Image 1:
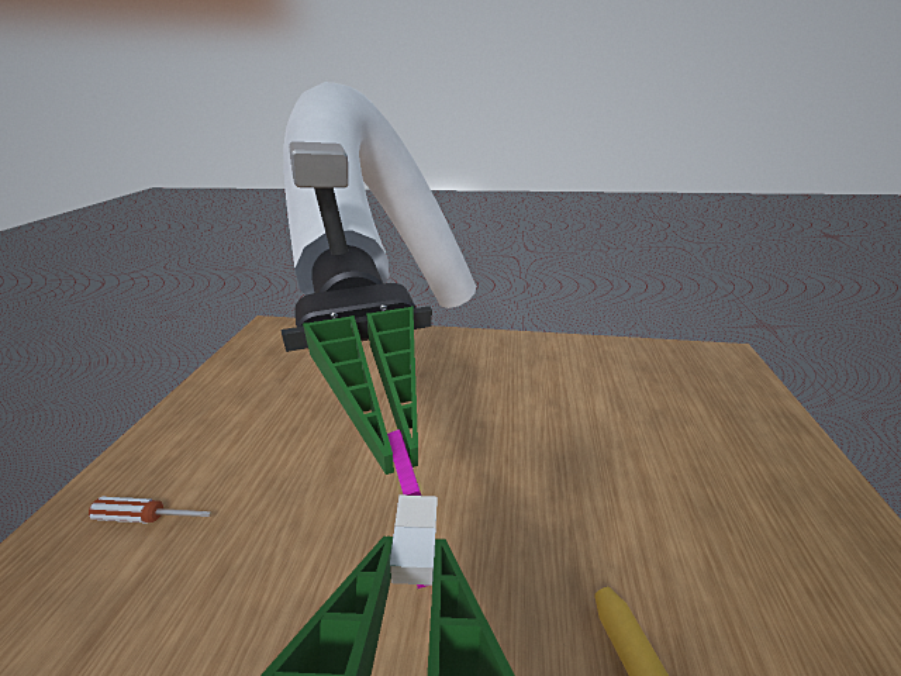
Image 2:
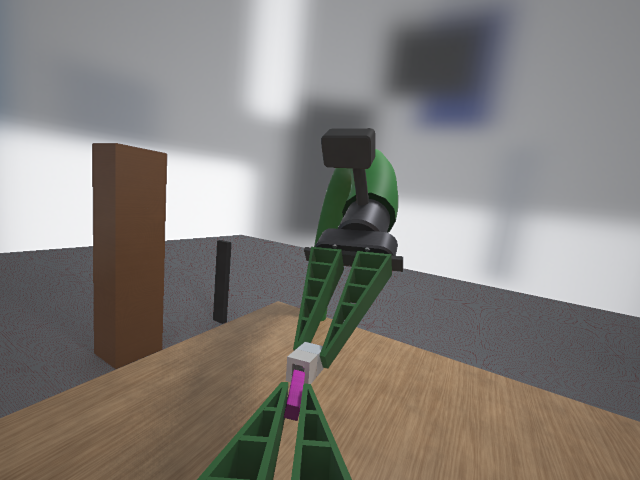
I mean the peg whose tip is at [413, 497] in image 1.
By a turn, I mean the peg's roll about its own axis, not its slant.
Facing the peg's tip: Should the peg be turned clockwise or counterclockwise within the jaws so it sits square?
Clockwise
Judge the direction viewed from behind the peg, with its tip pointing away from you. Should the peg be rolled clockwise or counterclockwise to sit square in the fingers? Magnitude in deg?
Counterclockwise, 10°
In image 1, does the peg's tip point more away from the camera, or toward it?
Toward
